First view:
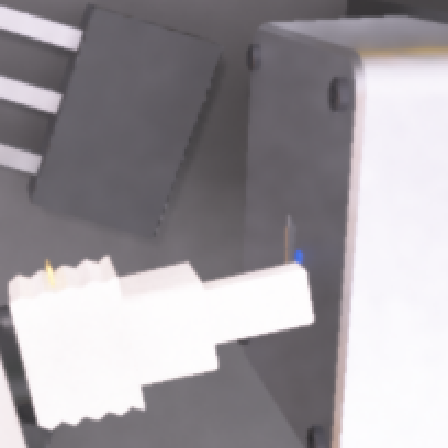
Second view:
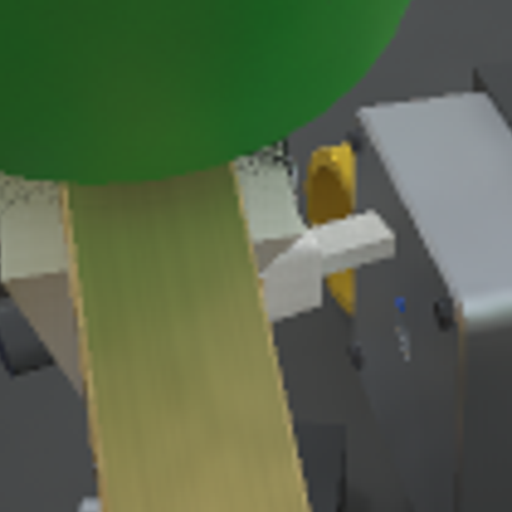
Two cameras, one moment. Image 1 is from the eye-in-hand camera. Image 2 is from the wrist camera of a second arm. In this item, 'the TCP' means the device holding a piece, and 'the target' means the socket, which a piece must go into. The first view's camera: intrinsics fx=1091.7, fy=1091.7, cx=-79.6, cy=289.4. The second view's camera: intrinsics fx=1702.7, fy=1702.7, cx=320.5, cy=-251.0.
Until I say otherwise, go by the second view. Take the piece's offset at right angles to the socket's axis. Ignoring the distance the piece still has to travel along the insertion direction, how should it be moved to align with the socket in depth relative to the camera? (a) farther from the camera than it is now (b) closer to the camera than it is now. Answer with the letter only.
a
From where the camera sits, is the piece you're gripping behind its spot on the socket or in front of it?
In front
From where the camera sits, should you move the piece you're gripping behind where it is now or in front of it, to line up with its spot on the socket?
Behind
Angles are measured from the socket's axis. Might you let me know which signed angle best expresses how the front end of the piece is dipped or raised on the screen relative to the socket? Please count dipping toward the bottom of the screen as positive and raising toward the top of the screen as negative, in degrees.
-7°
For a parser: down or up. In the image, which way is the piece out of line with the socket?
up
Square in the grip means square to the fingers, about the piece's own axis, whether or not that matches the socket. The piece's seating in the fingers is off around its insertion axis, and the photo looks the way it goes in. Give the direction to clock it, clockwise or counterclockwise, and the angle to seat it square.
clockwise, 28°
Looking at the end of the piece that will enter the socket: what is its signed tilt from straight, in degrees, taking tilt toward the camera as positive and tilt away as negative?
-9°
